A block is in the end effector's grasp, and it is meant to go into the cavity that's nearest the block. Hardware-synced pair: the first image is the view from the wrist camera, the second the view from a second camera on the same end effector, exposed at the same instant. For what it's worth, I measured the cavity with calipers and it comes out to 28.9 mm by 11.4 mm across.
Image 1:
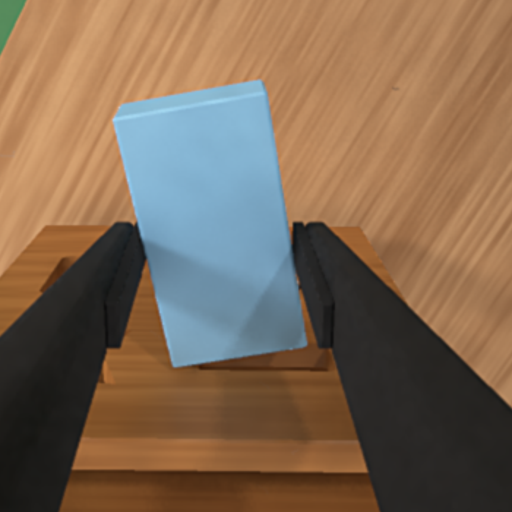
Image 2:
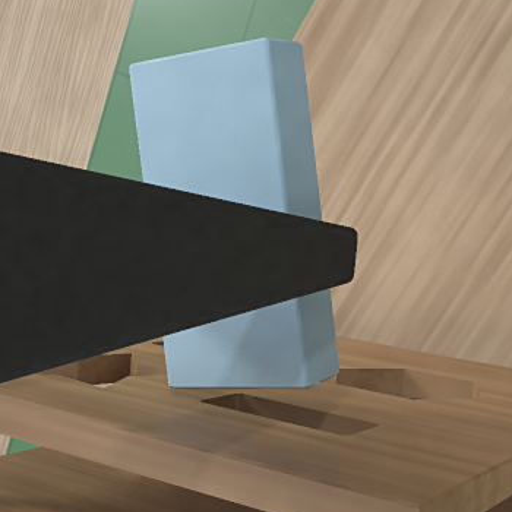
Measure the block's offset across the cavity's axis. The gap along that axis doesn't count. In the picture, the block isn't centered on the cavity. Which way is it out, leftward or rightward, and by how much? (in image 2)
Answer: Leftward, 6.1 mm

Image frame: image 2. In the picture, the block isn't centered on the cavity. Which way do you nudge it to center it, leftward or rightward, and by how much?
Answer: Rightward, 6.1 mm
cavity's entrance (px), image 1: (264, 356)
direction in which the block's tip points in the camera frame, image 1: [0.18, 0.93, 0.32]
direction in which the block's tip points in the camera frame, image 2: [0.11, 0.99, 0.06]
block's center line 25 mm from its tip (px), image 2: (235, 230)
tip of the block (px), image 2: (253, 381)

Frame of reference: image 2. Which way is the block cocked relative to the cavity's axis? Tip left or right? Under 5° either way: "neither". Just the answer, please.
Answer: right

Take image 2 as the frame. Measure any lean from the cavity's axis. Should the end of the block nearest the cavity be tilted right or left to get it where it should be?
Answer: left

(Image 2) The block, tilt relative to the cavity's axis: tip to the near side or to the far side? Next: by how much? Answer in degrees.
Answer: 0°
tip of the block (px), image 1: (239, 343)
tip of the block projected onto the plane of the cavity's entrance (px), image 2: (251, 408)
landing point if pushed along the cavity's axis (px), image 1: (238, 362)
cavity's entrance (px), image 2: (288, 412)
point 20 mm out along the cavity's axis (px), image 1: (265, 268)
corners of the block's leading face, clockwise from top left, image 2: (171, 388), (206, 375), (337, 375), (307, 389)
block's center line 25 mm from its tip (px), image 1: (217, 237)
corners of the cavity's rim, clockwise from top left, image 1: (198, 342), (327, 343), (336, 371), (195, 370)

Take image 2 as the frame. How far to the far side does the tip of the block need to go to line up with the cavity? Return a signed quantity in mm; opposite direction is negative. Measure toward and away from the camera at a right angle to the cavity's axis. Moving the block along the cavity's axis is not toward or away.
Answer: -0.8

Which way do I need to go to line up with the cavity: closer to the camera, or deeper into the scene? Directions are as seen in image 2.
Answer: Closer to the camera.
